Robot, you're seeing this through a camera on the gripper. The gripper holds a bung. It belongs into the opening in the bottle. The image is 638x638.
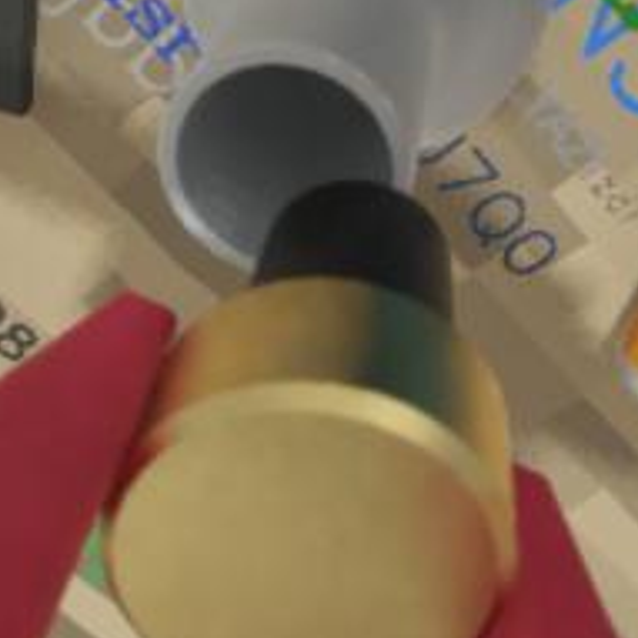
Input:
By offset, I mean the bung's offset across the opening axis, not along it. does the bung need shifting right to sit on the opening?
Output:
no
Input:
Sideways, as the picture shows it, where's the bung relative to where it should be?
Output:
Too far right
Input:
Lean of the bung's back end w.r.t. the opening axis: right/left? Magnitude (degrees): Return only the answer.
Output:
2 degrees right
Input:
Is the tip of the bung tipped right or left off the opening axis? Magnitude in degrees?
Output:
2 degrees left
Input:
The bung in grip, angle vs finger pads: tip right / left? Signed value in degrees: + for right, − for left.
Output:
0
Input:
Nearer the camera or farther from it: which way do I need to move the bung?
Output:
Nearer the camera.
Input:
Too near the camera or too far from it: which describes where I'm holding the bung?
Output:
Too far from it.
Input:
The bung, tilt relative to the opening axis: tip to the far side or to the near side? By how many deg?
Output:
2 degrees to the far side
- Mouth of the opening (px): (284, 168)
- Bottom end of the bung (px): (357, 266)
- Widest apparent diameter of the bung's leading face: 189 px
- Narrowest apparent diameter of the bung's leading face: 166 px
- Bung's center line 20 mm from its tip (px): (334, 404)
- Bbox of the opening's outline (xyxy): [175, 64, 393, 264]
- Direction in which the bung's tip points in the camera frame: [-0.01, -0.46, 0.89]
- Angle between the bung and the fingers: 0 degrees
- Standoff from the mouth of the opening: 1 mm
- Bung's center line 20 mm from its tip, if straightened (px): (321, 411)
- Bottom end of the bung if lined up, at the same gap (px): (283, 171)
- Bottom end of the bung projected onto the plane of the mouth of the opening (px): (357, 263)
